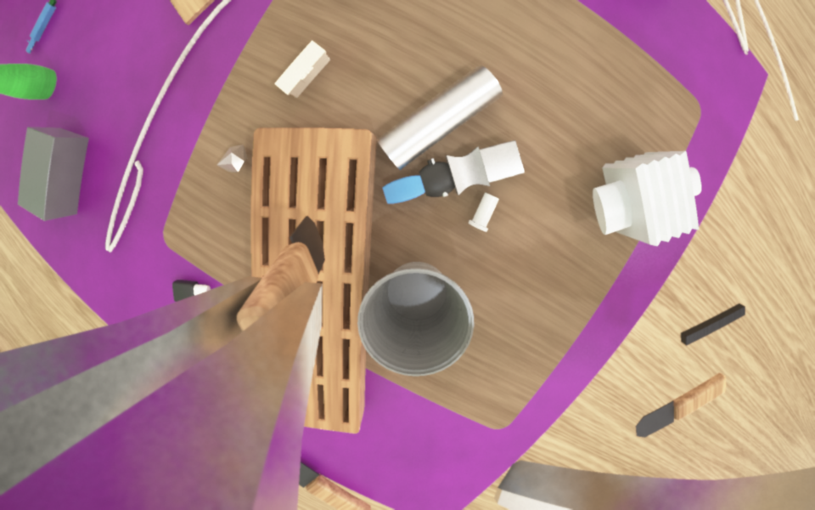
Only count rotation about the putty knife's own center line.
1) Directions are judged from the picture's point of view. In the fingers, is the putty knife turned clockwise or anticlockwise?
anticlockwise
